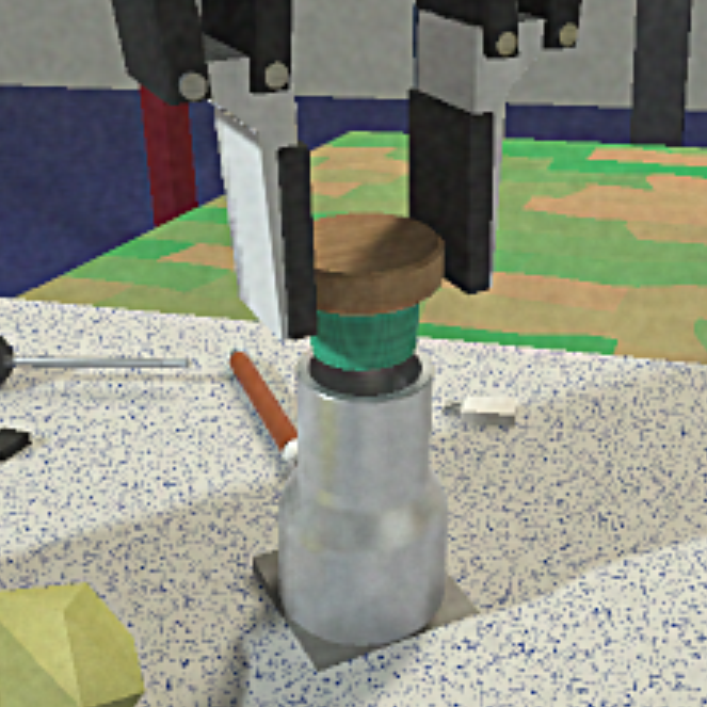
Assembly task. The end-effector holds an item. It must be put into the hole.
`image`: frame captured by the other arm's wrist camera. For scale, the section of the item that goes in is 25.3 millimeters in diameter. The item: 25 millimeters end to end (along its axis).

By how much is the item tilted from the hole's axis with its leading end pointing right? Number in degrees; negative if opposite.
2
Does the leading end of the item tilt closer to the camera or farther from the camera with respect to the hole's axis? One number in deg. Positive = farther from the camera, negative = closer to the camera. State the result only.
0
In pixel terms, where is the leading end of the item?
(364, 343)
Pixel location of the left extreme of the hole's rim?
(307, 365)
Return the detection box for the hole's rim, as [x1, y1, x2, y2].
[307, 338, 421, 396]
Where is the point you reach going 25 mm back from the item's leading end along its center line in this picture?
(361, 241)
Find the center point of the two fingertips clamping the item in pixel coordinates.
(366, 291)
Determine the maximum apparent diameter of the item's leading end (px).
106 px
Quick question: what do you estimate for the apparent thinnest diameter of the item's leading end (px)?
51 px
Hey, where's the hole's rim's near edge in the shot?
(364, 396)
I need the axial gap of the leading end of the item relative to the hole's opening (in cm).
0.59 cm
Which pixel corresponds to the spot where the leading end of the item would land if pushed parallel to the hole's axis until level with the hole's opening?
(364, 366)
